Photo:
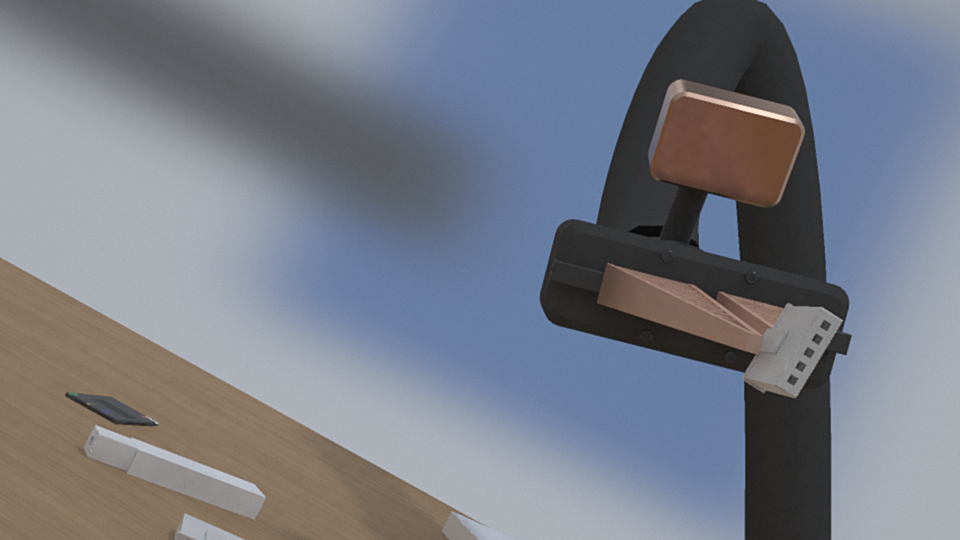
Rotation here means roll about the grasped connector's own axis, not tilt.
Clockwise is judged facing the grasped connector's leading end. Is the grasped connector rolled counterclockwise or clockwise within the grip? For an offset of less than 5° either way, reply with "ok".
Clockwise

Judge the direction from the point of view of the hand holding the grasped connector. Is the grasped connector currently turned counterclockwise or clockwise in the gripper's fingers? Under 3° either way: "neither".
Counterclockwise

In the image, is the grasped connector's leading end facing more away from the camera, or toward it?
Toward
